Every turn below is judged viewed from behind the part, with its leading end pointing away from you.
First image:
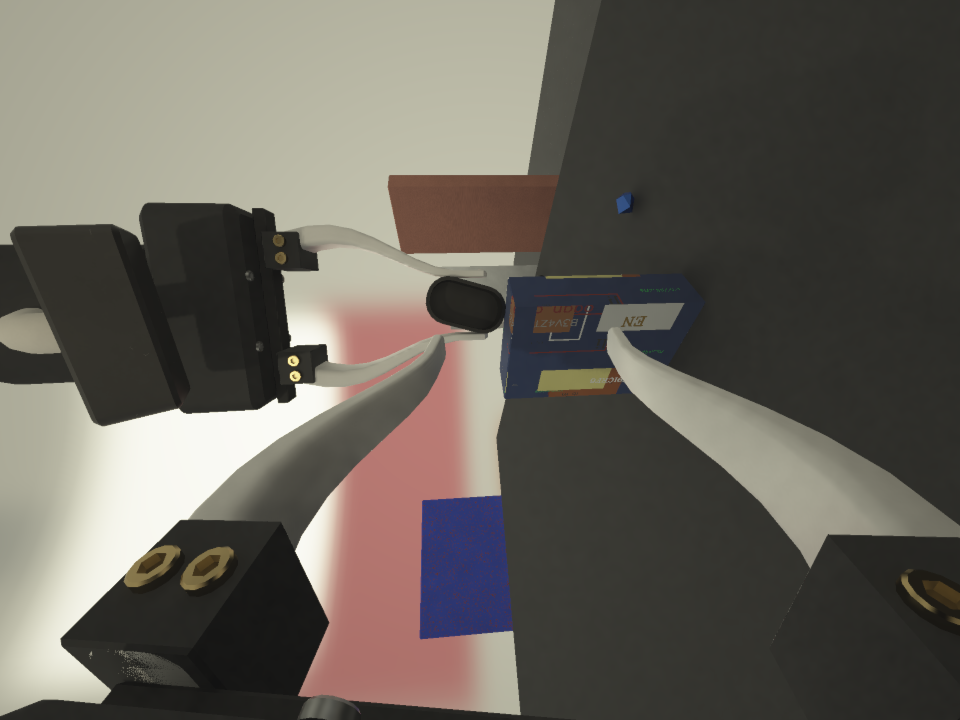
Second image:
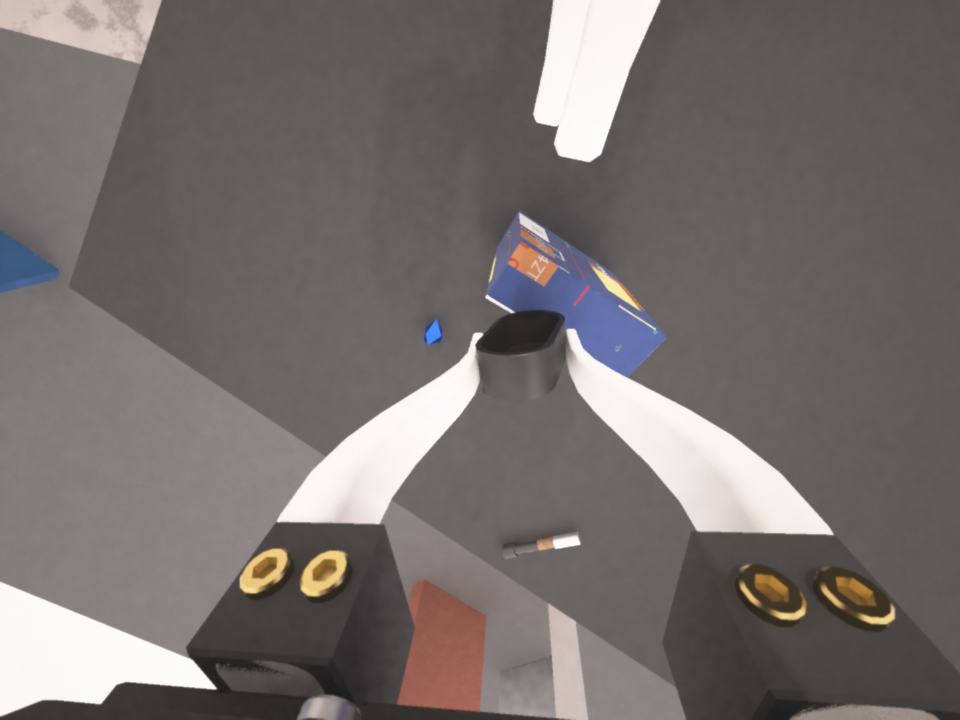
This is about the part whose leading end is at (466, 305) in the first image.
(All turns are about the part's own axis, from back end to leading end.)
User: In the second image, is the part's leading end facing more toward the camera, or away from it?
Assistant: toward
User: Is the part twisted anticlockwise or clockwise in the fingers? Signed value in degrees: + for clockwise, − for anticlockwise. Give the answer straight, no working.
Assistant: -16
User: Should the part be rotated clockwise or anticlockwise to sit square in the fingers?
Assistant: clockwise
